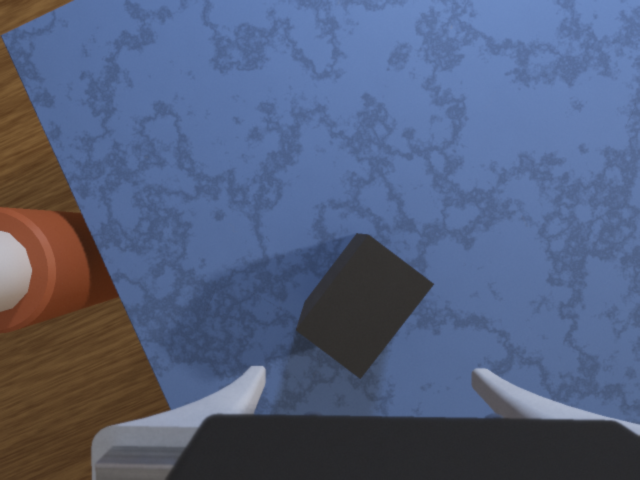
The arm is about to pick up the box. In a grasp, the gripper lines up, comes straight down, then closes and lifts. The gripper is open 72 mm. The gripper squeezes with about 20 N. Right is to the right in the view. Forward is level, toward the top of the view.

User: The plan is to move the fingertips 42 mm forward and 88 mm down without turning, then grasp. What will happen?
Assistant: It slips out as the fingers close.

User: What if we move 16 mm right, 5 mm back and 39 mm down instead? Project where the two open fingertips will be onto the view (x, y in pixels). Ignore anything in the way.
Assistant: [314, 350] and [468, 352]

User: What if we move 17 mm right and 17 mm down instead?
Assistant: [315, 357] and [495, 359]

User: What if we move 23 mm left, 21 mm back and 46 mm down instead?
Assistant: [238, 375] and [382, 377]

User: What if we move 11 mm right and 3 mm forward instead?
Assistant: [296, 368] and [503, 371]

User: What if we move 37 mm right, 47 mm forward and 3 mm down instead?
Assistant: [371, 242] and [577, 242]

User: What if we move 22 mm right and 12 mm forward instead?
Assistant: [327, 342] and [535, 345]

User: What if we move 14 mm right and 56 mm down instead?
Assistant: [312, 327] and [450, 329]

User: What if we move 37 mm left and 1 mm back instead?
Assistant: [161, 377] and [364, 380]
